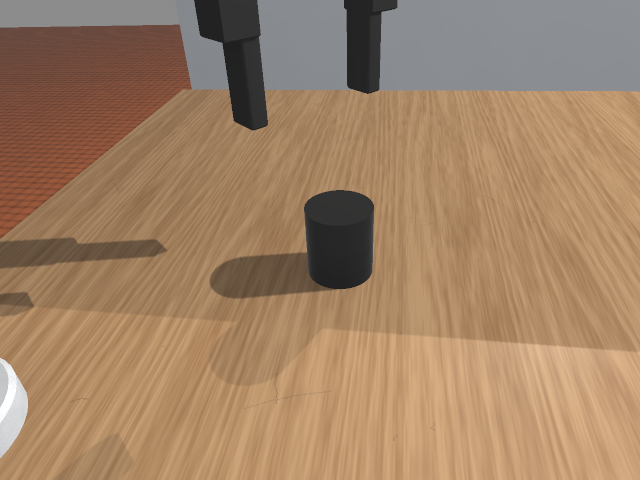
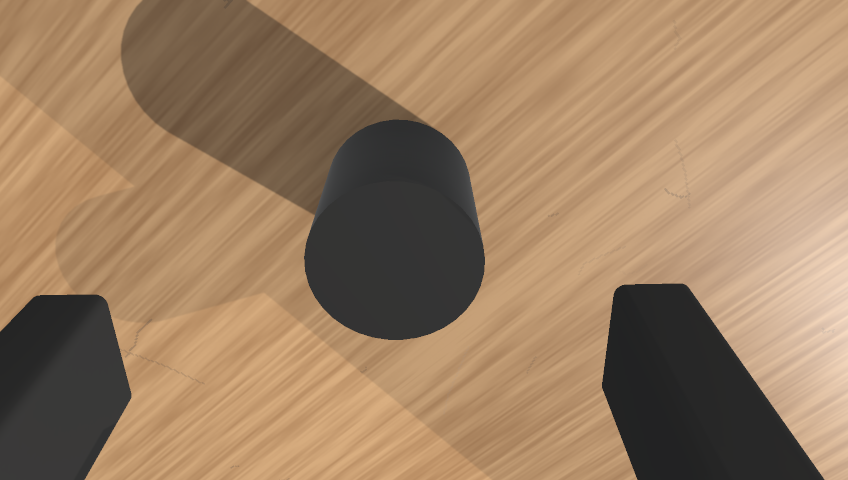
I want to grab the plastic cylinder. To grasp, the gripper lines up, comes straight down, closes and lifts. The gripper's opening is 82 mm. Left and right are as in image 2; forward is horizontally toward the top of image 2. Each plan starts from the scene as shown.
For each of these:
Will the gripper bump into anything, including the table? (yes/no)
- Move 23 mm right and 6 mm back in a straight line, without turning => no
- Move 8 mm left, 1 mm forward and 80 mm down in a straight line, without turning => no
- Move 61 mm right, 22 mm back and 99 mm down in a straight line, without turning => yes
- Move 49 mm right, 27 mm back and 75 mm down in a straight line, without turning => yes
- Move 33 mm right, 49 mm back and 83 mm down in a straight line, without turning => yes
